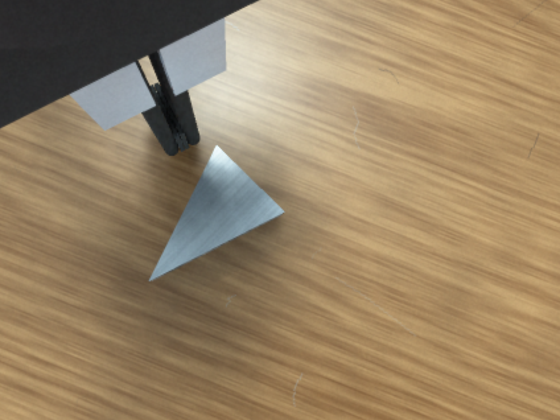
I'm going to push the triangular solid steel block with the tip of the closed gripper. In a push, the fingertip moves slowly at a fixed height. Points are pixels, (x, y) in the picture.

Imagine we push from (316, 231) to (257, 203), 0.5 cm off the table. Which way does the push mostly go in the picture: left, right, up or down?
left

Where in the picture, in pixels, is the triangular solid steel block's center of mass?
(217, 214)

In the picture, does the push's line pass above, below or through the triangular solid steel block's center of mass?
Above it

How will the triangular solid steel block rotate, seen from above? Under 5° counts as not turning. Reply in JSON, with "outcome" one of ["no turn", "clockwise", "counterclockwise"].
{"outcome": "counterclockwise"}
